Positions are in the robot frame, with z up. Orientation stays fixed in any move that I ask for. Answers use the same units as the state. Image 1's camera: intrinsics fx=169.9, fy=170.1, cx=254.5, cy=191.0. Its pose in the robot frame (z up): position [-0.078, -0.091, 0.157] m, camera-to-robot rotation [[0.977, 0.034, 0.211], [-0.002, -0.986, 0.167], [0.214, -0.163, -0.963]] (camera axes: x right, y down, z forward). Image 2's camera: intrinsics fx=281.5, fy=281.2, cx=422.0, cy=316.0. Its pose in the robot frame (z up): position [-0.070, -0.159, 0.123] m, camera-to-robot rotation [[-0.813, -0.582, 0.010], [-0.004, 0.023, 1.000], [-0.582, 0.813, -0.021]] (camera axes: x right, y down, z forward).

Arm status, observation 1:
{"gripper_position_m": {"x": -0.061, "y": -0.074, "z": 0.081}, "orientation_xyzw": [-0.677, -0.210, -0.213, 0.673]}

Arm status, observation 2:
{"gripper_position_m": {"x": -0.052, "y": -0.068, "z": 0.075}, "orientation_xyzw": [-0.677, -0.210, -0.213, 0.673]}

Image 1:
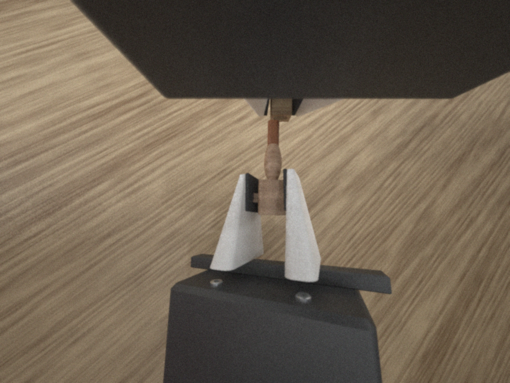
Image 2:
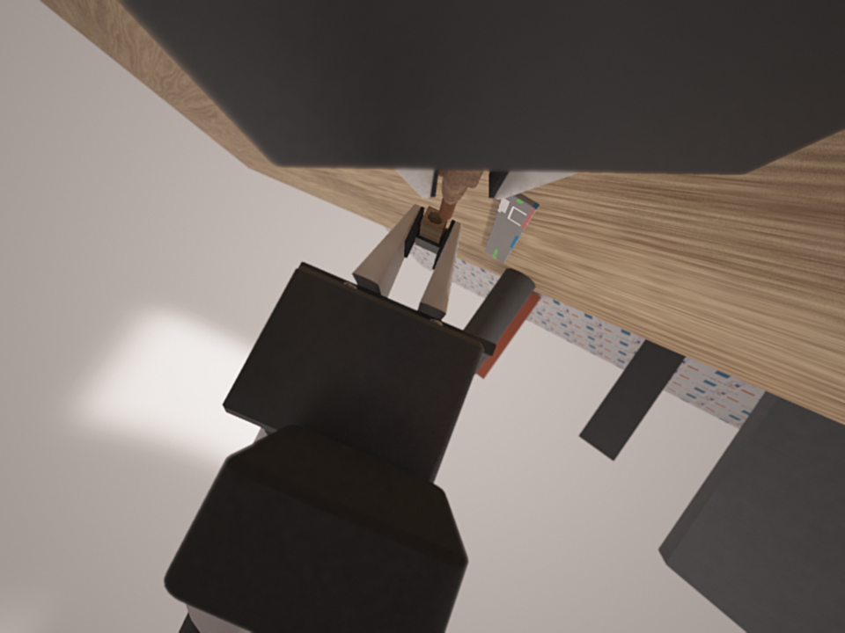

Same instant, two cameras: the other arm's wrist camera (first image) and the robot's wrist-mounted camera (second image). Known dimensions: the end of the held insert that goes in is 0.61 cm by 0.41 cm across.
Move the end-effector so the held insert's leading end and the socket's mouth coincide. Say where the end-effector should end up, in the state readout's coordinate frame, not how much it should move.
{"x": -0.049, "y": -0.068, "z": 0.078}
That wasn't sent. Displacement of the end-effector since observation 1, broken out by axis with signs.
{"x": 0.009, "y": 0.006, "z": -0.006}
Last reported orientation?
[-0.677, -0.210, -0.213, 0.673]
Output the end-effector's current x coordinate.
-0.052 m
